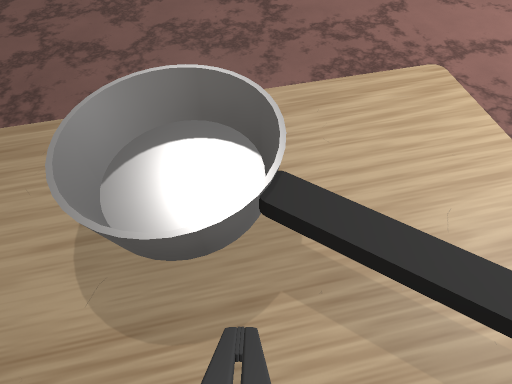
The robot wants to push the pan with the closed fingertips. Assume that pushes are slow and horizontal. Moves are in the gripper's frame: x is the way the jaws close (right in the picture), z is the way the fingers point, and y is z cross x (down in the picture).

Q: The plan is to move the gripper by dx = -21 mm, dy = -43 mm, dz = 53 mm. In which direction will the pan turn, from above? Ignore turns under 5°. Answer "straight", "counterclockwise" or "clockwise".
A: straight
